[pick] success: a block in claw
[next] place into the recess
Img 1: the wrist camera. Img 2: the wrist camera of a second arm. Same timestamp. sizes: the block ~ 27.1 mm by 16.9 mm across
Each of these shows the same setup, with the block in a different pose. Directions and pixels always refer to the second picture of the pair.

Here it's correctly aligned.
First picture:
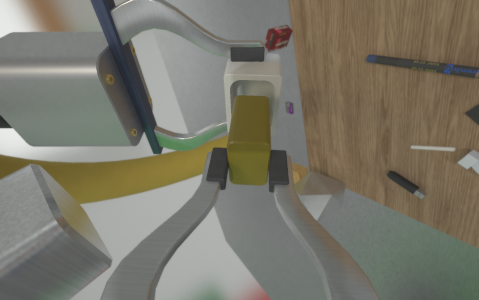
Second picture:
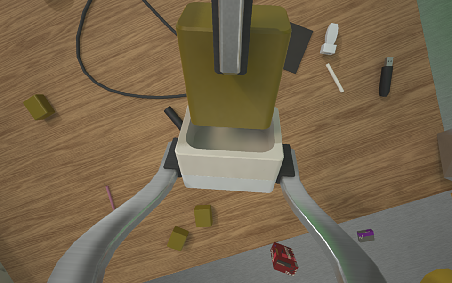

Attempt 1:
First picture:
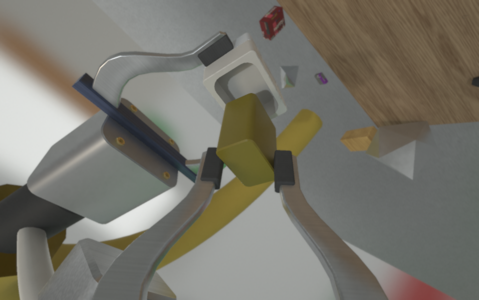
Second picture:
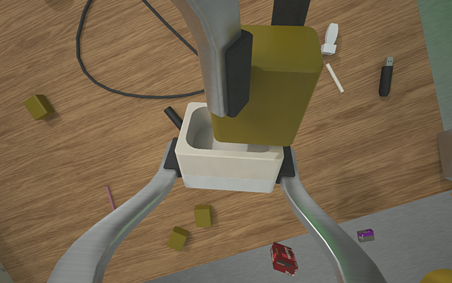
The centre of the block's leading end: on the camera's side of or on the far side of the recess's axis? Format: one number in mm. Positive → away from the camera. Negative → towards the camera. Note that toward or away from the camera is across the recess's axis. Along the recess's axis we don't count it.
-2.9
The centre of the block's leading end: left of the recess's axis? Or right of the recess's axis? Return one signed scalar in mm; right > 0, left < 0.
8.3
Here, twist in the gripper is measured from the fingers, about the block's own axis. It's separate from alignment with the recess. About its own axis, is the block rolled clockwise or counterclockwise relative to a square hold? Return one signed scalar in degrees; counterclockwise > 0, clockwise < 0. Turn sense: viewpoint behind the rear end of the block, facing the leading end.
29
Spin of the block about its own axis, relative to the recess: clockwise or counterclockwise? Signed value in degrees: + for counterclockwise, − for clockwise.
-2

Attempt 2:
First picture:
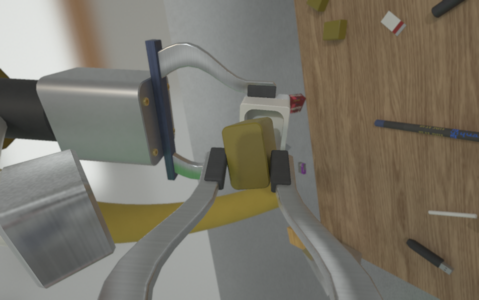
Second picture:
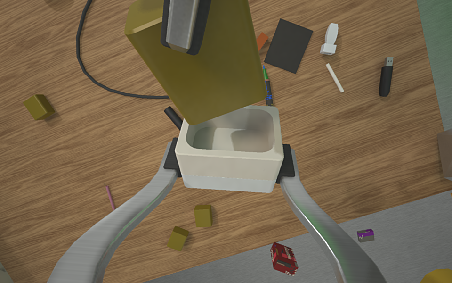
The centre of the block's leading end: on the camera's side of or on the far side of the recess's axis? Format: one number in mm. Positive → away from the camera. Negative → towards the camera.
-0.1
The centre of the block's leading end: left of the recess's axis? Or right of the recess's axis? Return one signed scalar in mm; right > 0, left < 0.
-2.8
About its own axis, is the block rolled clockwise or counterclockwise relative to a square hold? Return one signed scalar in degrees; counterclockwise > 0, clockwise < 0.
11
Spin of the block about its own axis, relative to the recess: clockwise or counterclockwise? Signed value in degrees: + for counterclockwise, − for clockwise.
15

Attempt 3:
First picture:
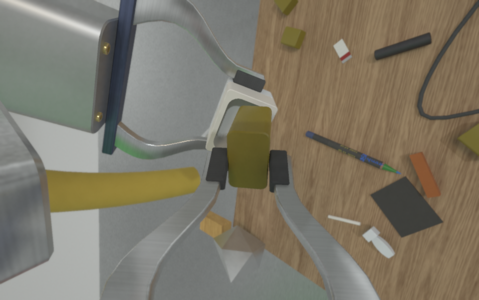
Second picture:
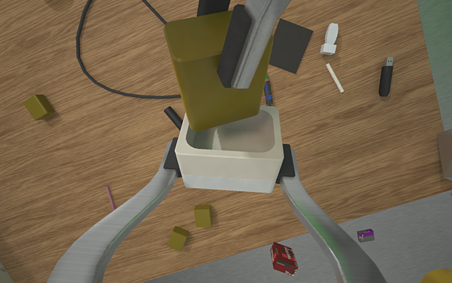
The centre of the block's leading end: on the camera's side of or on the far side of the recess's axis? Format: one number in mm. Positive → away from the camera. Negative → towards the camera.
6.6
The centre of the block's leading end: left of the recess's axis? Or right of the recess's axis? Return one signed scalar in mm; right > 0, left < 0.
-4.0
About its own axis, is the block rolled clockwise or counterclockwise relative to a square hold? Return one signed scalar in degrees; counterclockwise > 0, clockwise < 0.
1
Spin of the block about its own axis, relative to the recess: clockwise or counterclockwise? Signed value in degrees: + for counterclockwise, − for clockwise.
23
